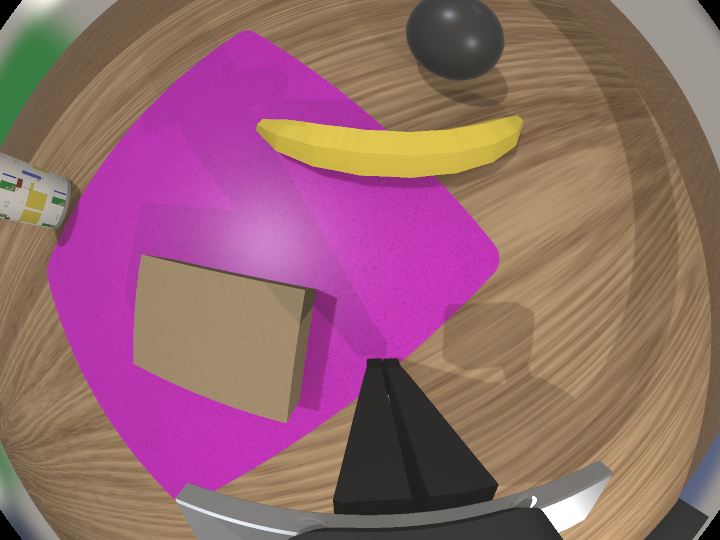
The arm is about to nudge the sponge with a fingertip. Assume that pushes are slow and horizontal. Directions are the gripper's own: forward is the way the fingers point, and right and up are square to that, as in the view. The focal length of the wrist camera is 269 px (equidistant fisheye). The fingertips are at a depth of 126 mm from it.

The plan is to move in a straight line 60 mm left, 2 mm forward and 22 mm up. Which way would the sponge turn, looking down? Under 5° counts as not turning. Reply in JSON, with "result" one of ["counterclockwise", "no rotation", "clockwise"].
{"result": "counterclockwise"}

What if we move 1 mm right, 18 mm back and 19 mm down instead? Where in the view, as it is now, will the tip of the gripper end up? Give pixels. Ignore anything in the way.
(385, 416)
